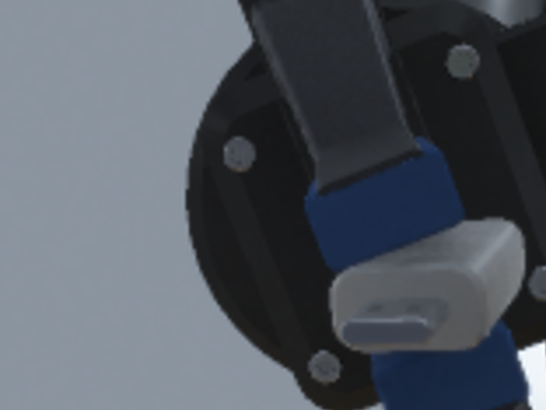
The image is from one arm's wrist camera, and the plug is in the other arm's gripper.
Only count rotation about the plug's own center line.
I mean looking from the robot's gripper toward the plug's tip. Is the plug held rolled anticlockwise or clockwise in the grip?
Anticlockwise

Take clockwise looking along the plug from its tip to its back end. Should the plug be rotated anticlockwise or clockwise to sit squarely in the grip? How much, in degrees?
Anticlockwise, 16 degrees

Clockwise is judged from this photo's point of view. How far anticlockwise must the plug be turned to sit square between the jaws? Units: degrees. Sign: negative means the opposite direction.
+16
